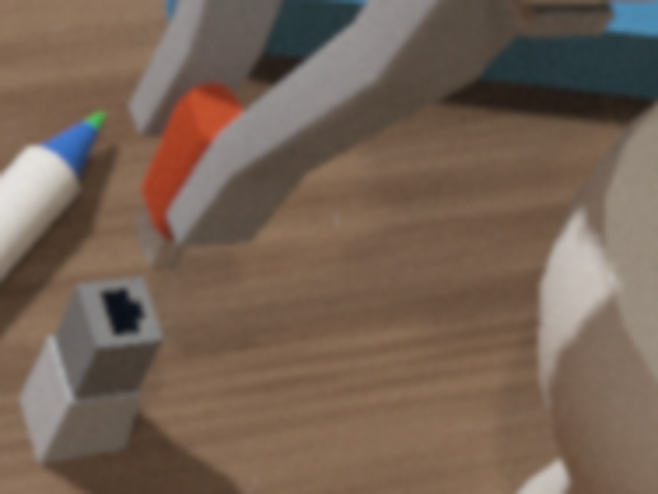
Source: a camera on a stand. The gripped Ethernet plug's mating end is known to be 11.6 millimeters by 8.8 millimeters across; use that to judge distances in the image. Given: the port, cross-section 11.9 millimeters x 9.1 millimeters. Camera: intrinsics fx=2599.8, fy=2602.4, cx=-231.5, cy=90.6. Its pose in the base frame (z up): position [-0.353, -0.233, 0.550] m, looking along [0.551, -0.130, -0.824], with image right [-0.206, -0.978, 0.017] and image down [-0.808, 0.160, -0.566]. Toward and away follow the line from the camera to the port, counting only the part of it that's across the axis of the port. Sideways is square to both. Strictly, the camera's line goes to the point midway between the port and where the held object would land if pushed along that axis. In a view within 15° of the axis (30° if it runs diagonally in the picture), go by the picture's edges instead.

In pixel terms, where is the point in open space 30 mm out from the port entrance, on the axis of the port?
(154, 238)
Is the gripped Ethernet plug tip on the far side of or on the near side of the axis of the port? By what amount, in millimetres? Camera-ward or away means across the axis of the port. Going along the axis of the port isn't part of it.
Far side, 0.6 mm
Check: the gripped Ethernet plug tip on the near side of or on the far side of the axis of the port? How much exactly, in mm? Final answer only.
Far side, 0.6 mm
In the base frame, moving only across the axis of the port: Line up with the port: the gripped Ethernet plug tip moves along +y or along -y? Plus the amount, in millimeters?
+y, 1.0 mm
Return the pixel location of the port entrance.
(120, 311)
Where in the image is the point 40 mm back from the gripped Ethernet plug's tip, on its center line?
(206, 139)
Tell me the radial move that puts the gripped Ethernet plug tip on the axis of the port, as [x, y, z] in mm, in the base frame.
[0.0, 1.0, 0.1]
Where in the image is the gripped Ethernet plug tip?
(155, 246)
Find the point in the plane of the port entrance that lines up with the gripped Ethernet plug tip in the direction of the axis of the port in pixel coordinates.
(124, 311)
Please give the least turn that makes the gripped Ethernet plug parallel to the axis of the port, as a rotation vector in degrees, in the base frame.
[0, 0, 0]
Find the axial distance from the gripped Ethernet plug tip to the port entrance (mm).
27.0 mm
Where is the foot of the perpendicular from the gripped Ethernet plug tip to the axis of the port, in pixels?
(151, 246)
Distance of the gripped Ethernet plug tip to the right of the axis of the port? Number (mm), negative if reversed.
0.8
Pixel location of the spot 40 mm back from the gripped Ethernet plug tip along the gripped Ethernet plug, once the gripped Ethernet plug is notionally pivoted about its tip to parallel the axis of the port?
(206, 139)
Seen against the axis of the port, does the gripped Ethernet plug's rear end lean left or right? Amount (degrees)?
0.0 degrees
